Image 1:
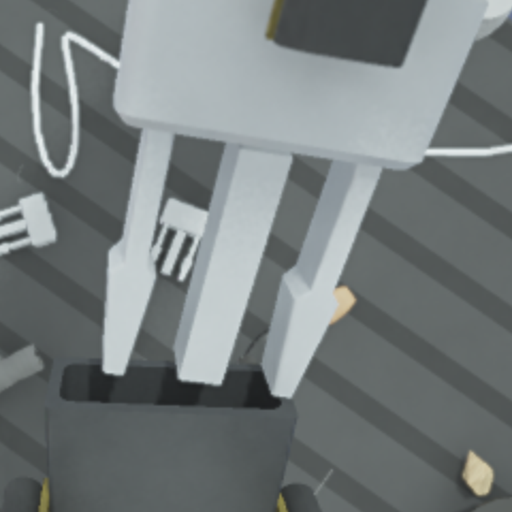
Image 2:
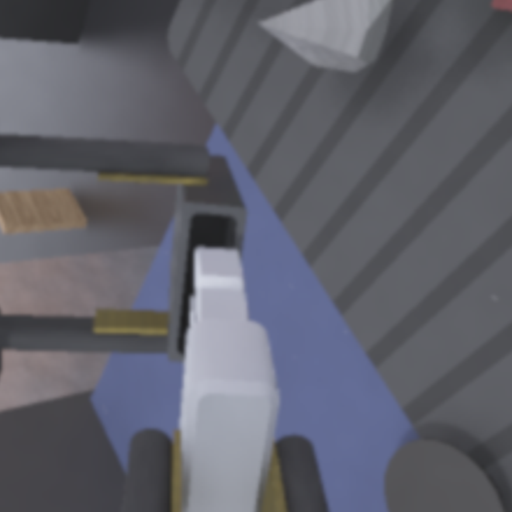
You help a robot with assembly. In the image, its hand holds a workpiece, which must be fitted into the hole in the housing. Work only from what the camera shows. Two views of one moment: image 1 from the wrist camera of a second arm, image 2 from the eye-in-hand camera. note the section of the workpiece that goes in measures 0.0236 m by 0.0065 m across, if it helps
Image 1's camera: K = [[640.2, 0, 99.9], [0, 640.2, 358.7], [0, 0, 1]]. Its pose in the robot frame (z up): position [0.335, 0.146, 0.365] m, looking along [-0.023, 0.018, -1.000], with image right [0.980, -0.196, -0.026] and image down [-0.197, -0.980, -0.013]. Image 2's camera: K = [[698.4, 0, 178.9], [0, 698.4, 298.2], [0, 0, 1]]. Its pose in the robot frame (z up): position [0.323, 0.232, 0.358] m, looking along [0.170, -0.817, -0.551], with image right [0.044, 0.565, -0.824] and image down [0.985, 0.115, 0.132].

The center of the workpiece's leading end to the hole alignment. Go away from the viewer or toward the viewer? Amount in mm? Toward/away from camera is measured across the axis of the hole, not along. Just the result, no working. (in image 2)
Toward, 3.2 mm
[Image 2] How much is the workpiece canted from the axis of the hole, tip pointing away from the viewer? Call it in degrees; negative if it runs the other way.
-8
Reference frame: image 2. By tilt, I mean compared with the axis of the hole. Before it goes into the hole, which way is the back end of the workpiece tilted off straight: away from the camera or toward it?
The back end is tilted 8° away from the camera.
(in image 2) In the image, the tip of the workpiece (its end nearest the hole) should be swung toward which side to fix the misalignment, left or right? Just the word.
left
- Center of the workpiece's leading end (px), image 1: (195, 368)
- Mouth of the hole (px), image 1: (168, 385)
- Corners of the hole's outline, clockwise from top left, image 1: (64, 363), (272, 371), (283, 410), (57, 400)
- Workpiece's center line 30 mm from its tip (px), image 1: (274, 90)
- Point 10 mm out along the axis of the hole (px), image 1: (175, 308)
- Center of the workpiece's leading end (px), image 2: (211, 309)
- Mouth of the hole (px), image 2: (205, 287)
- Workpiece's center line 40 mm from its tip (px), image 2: (223, 487)
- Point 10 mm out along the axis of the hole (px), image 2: (208, 310)
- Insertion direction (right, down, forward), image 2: [0.00, -0.35, 0.94]
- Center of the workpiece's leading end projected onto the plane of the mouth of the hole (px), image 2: (211, 305)
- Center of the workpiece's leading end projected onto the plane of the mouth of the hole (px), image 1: (194, 380)
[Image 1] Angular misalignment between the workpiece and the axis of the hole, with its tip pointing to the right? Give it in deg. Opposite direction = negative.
-8
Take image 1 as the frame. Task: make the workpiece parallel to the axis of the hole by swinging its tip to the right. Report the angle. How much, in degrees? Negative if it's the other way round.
8
